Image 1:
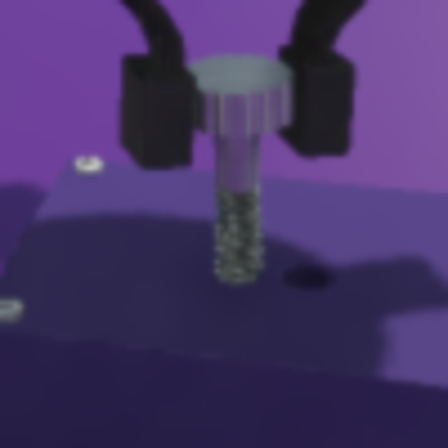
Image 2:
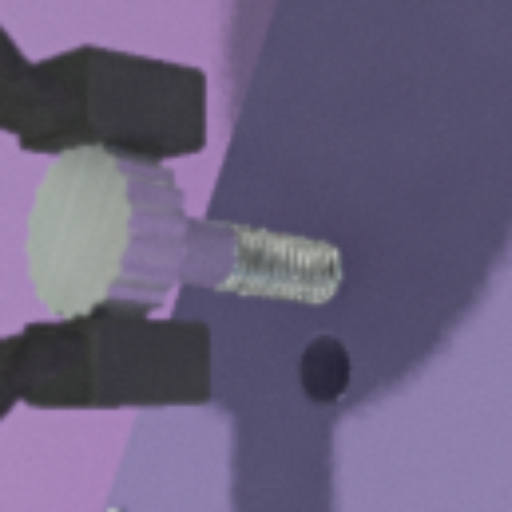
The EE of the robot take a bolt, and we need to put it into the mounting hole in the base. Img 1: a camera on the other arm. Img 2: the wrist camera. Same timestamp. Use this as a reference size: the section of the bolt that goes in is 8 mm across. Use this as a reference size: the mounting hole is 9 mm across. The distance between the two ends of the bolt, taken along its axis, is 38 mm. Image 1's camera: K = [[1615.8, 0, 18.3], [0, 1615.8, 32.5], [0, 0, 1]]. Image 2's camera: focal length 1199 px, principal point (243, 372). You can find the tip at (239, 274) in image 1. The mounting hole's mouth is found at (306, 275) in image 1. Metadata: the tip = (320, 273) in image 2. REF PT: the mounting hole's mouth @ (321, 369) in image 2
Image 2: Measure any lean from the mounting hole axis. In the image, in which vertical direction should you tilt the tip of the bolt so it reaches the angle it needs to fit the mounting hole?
Up
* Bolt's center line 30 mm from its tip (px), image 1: (236, 116)
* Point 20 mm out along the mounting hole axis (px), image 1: (311, 172)
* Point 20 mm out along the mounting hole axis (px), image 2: (202, 365)
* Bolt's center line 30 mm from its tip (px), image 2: (133, 240)
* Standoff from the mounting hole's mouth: 1.4 mm
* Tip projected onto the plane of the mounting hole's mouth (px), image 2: (327, 274)
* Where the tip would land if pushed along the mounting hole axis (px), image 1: (238, 281)
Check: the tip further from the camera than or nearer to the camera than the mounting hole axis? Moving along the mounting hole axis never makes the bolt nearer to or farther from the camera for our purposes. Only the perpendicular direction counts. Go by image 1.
Nearer
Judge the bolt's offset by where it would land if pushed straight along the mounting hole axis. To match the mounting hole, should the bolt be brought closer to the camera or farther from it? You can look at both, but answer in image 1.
Farther
